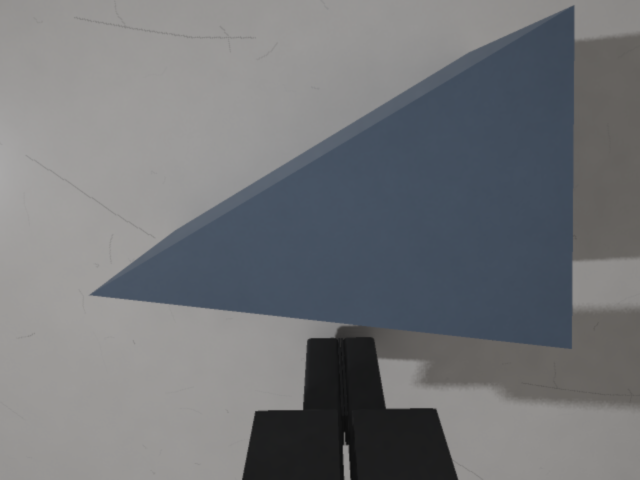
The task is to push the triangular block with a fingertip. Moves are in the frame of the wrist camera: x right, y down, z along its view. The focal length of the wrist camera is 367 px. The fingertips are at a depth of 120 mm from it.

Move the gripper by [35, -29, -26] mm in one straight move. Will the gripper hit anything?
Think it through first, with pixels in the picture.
Path of the gripper's tip: [340, 351] to [482, 268]
Height above the table: 6 mm to 20 mm
After 34 mm, a finger hits the triangular block at [462, 283].
Answer: Yes.

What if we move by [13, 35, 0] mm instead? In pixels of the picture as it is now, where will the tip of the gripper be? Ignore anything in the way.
[379, 456]
